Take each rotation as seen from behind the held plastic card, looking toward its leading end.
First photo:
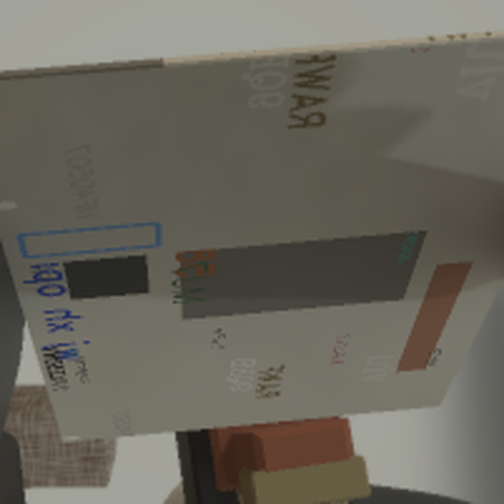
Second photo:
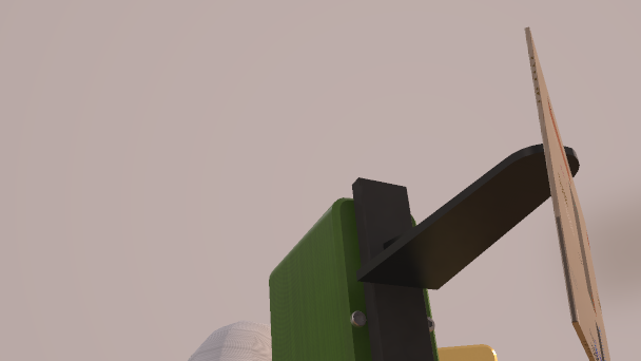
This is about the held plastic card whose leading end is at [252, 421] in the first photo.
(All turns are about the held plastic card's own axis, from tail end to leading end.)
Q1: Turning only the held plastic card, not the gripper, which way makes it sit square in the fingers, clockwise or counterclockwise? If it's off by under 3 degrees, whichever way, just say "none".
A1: clockwise
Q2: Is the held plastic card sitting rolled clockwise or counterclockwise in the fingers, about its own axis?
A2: counterclockwise
